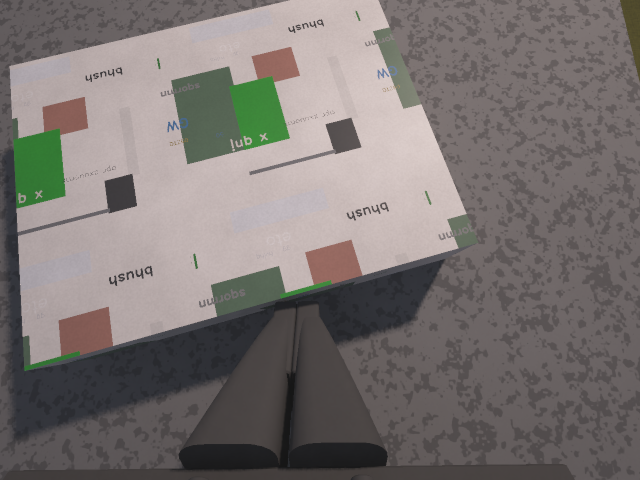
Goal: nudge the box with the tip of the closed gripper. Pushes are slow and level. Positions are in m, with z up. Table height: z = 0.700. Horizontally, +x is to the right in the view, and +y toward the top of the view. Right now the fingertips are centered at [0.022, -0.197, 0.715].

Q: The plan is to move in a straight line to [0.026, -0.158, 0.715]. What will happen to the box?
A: It slides, and turns counterclockwise by about 15° (seen from above).
